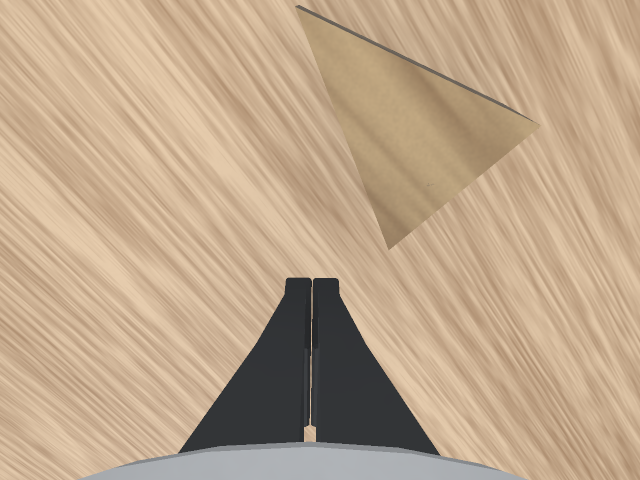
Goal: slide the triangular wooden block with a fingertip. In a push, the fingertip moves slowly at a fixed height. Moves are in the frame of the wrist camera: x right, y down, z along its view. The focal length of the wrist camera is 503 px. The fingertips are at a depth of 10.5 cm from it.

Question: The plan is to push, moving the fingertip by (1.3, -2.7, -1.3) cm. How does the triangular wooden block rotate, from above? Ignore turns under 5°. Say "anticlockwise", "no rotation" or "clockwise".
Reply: anticlockwise
